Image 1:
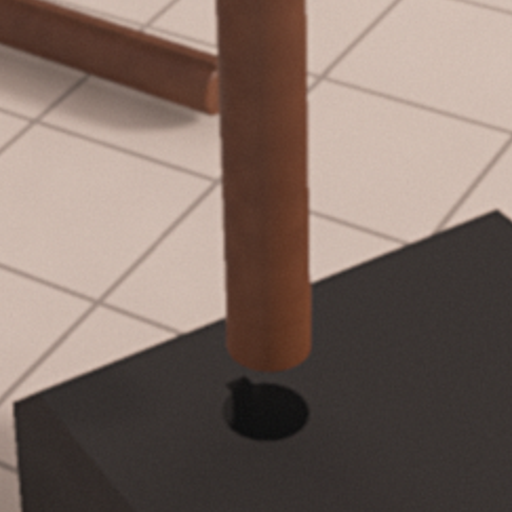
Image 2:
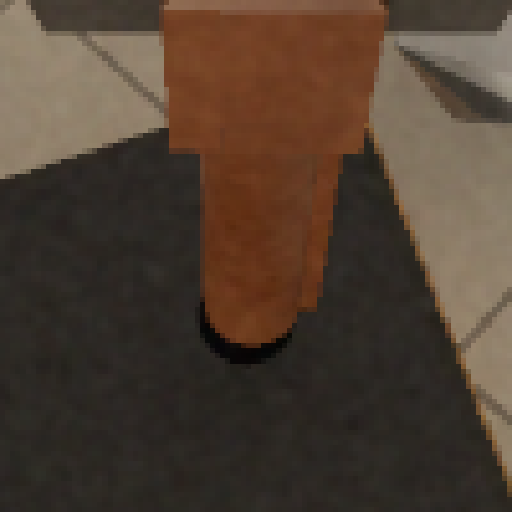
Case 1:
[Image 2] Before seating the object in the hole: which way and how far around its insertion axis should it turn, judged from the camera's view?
counterclockwise 19°

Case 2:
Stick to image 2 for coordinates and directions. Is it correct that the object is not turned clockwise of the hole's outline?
No
